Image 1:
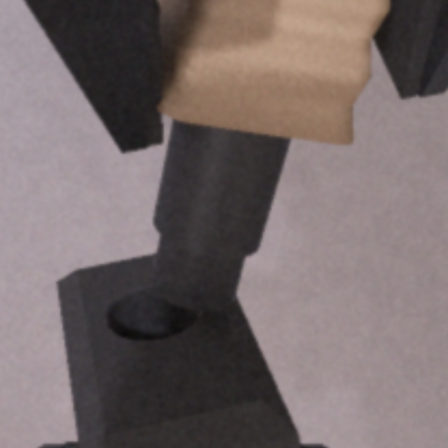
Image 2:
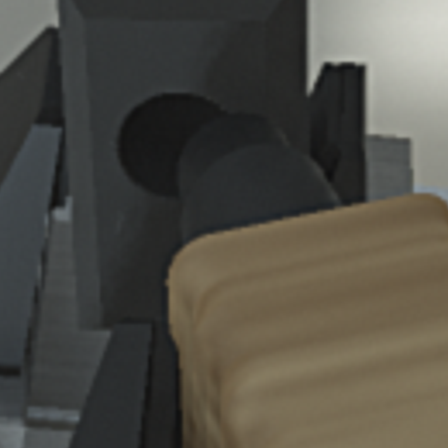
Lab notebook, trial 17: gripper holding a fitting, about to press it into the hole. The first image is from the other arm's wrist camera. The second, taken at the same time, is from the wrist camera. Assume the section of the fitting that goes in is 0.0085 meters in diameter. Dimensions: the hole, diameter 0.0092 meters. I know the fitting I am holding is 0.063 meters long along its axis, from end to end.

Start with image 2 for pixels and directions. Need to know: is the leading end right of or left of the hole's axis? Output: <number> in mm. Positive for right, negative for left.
4.0

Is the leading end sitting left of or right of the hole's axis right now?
right

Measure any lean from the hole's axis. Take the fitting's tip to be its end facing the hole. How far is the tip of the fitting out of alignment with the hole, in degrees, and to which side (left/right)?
19 degrees, left

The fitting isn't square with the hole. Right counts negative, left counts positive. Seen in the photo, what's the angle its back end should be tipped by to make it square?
19°

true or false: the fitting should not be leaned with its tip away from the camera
true
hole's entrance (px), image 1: [153, 310]
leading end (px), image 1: [192, 289]
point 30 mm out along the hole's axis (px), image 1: [112, 18]
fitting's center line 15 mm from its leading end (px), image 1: [227, 146]
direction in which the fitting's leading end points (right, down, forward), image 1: [-0.22, 0.95, 0.21]
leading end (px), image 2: [232, 162]
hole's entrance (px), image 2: [179, 148]
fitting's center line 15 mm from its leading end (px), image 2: [292, 290]
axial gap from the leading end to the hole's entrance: 1.5 mm
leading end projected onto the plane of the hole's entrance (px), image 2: [233, 150]
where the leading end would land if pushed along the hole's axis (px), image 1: [193, 303]
